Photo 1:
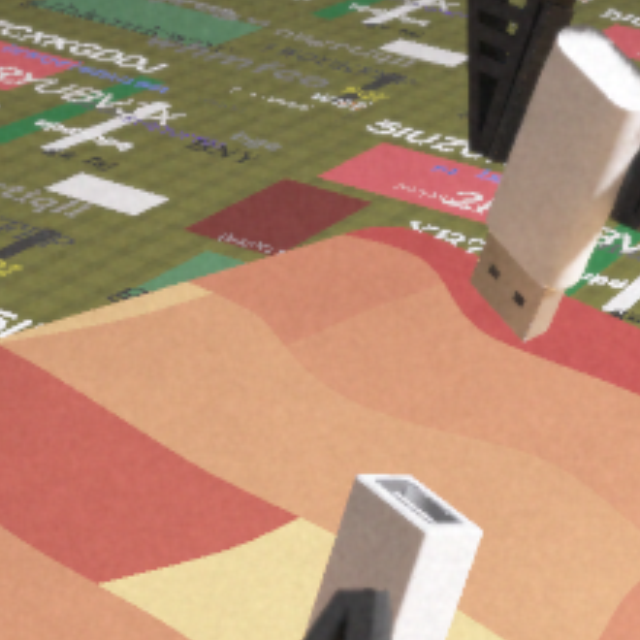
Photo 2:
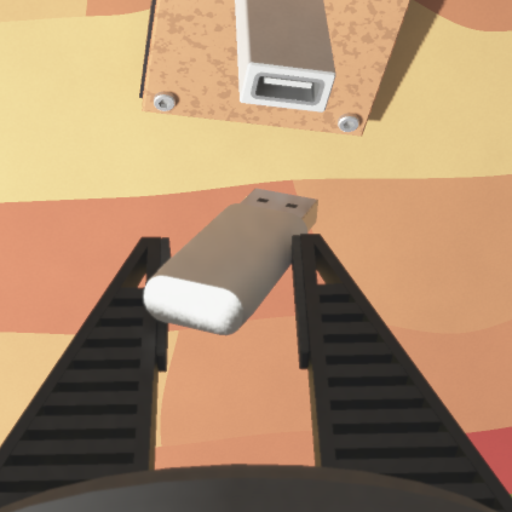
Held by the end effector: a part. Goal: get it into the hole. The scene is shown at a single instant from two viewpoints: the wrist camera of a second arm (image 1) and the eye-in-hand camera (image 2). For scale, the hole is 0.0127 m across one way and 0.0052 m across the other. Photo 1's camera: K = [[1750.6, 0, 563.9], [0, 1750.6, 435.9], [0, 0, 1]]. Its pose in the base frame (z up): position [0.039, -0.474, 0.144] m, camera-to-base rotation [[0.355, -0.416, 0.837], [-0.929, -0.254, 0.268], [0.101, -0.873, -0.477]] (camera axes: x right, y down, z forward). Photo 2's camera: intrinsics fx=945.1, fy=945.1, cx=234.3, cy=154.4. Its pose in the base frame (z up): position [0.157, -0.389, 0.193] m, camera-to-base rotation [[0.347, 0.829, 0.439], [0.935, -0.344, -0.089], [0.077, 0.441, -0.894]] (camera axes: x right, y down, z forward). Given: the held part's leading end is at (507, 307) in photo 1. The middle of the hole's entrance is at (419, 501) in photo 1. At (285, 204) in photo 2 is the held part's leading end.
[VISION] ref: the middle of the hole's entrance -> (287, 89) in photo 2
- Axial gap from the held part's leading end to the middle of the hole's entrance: 30.6 mm
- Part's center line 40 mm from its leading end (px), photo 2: (203, 293)
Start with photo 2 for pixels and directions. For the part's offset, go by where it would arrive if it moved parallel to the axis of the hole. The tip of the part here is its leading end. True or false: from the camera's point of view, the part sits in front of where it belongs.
False
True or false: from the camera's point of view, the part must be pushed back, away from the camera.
False
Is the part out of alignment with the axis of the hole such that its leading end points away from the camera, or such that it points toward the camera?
Away
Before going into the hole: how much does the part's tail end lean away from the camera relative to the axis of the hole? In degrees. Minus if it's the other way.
-29.0
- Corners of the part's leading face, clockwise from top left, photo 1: (467, 282), (492, 271), (547, 331), (522, 343)
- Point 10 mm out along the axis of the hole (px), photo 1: (440, 437)
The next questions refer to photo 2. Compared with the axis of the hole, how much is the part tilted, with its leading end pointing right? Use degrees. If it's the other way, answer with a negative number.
18.2
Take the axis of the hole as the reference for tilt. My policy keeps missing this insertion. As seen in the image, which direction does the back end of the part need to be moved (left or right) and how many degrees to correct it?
Right, 18.2 degrees
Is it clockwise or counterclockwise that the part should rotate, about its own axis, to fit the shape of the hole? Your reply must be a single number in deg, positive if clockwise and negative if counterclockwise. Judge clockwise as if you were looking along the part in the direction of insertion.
10.5
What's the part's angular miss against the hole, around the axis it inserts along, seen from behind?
10.5 degrees counterclockwise
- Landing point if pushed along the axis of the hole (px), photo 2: (275, 95)
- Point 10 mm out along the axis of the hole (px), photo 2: (291, 121)
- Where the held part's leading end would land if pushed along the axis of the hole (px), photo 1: (439, 508)
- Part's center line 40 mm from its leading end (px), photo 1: (598, 92)
